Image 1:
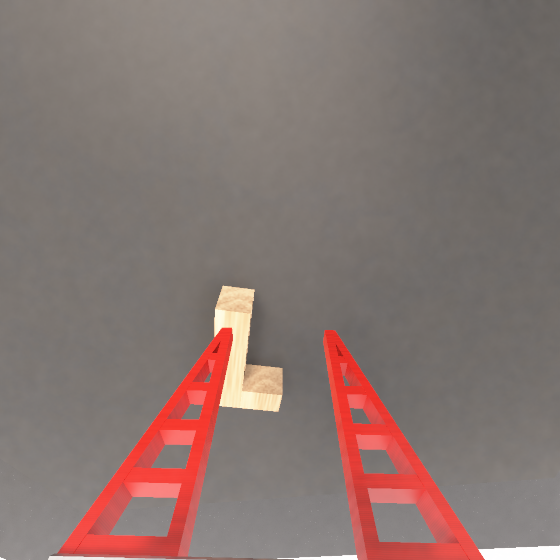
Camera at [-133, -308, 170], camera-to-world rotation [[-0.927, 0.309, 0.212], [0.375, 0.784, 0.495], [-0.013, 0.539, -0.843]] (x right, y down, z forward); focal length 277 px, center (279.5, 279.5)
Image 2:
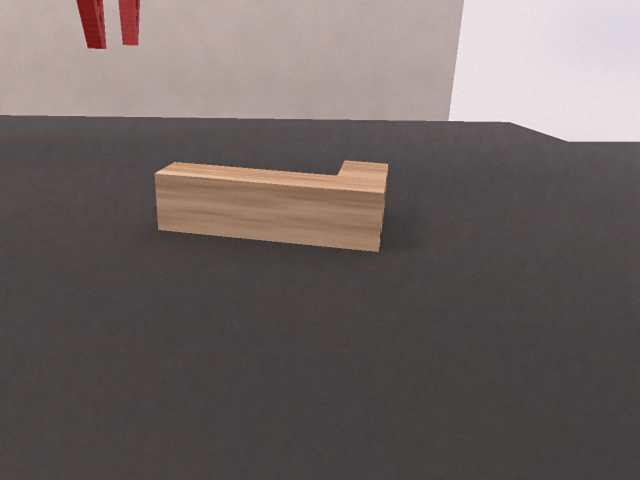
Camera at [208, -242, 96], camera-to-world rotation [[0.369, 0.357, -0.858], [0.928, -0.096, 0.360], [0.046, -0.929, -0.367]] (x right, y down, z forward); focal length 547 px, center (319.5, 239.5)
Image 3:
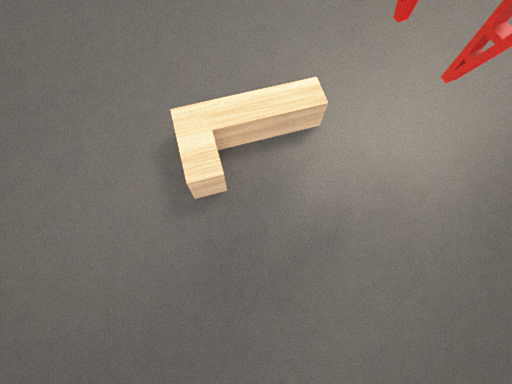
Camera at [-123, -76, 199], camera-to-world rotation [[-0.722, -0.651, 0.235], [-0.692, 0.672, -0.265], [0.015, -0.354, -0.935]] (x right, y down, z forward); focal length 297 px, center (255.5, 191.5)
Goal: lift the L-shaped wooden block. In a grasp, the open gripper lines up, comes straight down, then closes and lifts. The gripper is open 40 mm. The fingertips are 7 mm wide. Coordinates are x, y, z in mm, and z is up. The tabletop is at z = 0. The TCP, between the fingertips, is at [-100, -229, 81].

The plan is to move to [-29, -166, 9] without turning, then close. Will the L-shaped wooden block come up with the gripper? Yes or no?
Yes

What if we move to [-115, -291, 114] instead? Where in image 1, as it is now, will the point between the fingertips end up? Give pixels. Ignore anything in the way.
[232, 227]

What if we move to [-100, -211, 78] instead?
[292, 356]

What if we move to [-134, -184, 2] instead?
[346, 289]

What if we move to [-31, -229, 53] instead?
[168, 332]
